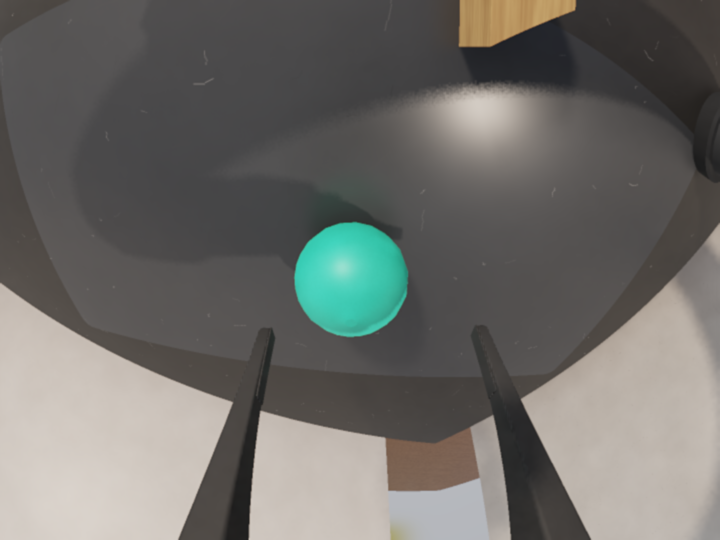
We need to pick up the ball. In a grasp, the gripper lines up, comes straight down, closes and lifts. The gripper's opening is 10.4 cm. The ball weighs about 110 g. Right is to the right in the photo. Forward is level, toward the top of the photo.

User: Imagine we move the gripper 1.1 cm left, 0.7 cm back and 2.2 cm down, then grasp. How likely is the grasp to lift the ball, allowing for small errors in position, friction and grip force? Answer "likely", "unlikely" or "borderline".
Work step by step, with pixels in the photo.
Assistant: Open fingertips: (265, 309) and (442, 309)
Their height above the table: 5.9 cm
Way in: clear.
The fingers overlap it by 1.1 cm from their tips.
They meet a corner or a slope.
That's too steep for friction to hold.
Answer: unlikely

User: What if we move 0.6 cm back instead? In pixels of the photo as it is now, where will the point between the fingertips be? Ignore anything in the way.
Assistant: (374, 340)

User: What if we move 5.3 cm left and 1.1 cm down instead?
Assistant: (275, 316)
